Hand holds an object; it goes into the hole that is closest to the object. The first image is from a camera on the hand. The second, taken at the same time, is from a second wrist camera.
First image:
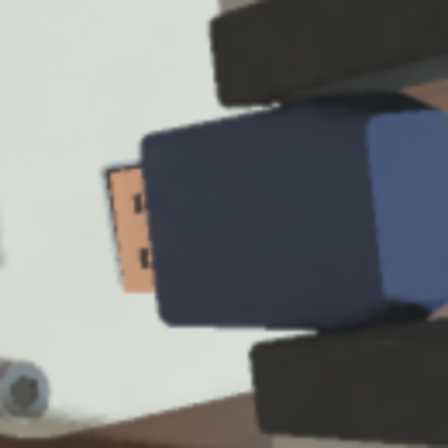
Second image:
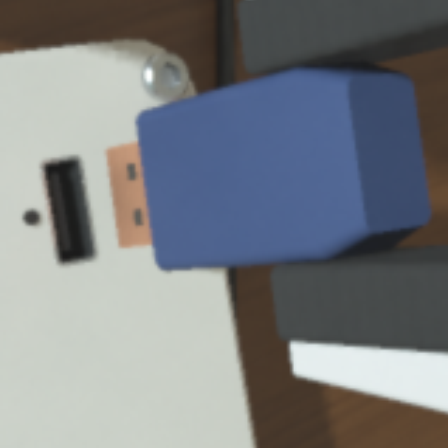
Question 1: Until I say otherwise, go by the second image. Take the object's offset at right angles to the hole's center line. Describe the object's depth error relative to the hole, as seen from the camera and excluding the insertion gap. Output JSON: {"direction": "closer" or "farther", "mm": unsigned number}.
{"direction": "farther", "mm": 4}

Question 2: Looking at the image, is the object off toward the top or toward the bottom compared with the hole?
It's off toward the top of the image.

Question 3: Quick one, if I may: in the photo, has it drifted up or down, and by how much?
Up, 1 mm

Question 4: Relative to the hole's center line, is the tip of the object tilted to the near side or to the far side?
Near side

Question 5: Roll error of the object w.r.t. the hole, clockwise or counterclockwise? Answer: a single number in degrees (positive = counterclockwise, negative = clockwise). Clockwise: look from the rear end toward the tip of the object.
-3
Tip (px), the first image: (136, 230)
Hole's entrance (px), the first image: (133, 224)
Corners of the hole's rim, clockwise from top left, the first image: (104, 168), (144, 162), (163, 278), (123, 286)
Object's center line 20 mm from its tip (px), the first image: (234, 222)
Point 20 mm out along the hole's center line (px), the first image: (232, 210)
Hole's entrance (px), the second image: (69, 210)
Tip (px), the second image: (127, 196)
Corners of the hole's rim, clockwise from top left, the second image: (42, 163), (78, 158), (95, 256), (59, 263)
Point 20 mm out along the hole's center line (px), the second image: (146, 200)
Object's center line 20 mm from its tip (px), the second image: (219, 180)
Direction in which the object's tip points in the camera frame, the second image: [-0.51, 0.08, 0.86]
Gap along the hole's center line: 8 mm
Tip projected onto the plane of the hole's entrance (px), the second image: (97, 200)
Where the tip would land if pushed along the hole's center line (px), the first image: (100, 235)
